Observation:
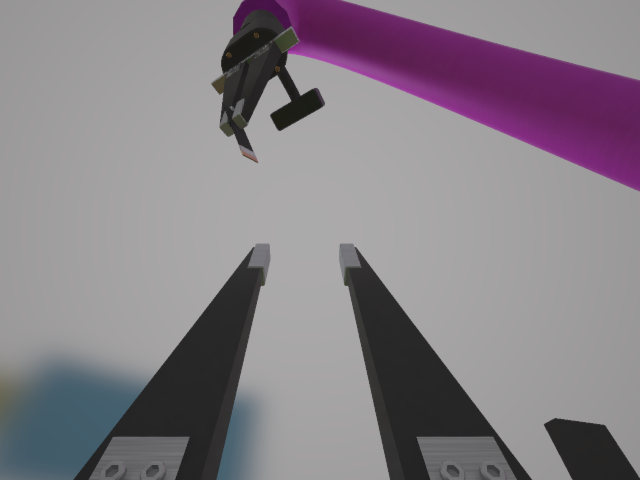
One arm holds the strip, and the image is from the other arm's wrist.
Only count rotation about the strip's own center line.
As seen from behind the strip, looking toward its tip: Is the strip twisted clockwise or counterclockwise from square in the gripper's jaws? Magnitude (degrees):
10° clockwise

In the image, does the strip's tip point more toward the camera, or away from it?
Toward
